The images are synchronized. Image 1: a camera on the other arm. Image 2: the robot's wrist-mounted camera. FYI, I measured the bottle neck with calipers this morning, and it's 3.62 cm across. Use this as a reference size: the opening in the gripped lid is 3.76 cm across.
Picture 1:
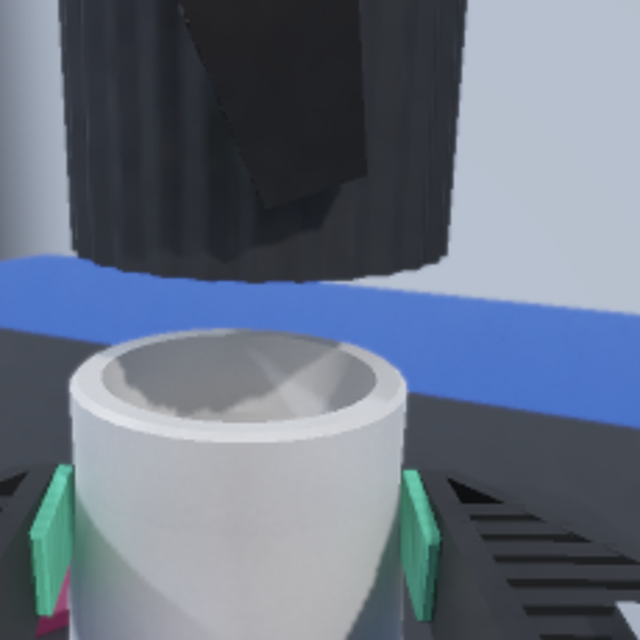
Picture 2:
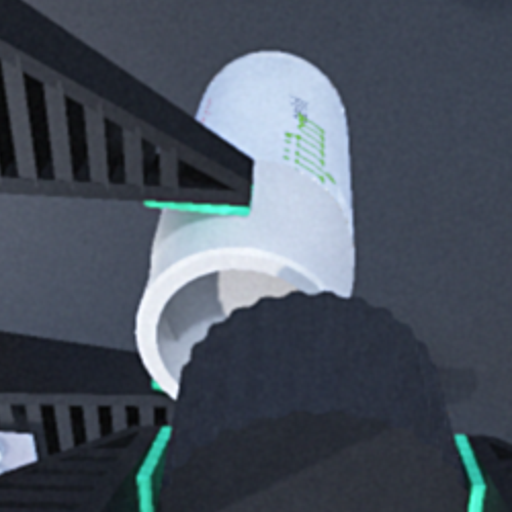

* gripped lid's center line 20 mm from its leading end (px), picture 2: [312, 491]
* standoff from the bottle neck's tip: 11 mm
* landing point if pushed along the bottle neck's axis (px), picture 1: [257, 342]
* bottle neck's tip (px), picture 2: [243, 345]
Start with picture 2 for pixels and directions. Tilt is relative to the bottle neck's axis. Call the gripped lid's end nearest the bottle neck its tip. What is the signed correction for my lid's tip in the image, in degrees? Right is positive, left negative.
2°
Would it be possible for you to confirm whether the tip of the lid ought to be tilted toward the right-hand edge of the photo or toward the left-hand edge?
It ought to be tilted toward the right-hand edge.
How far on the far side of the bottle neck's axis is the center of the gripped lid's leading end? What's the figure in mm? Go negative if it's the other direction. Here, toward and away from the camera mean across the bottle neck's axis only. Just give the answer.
2
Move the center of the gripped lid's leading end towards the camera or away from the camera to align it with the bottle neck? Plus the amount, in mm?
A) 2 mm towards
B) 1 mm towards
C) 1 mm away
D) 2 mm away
A
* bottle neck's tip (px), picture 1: [239, 373]
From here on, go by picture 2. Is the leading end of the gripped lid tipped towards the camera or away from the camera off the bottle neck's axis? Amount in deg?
0°
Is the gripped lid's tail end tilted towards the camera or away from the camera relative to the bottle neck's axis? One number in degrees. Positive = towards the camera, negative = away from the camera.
0
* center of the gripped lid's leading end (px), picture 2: [309, 403]
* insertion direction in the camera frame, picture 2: [0.00, -0.66, 0.75]
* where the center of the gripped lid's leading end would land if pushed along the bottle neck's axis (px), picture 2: [310, 361]
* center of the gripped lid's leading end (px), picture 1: [259, 246]
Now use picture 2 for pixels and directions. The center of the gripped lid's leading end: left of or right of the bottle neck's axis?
right
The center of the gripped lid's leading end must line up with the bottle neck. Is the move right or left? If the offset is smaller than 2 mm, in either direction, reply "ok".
left
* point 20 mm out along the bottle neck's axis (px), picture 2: [232, 422]
